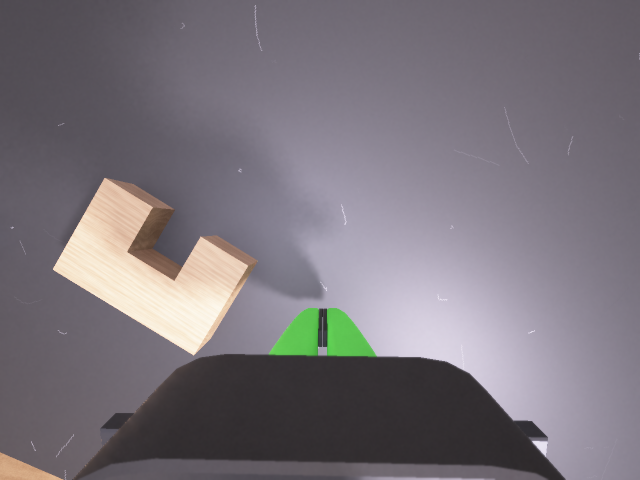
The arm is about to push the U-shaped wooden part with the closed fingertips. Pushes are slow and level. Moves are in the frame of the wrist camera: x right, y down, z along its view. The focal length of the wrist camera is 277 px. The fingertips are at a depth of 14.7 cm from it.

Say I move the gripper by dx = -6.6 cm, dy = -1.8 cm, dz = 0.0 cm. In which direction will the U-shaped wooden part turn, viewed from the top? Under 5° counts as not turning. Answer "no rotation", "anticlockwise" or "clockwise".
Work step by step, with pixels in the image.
The push goes from [322, 314] to [198, 281].
In the image, it goes mostly left.
The center of mass is at [159, 269]. Projected to the push's height, it's at [153, 270].
The push's line passes through the center of mass.
Pushing left, through the center of mass, slides it with almost no turn.
Answer: no rotation
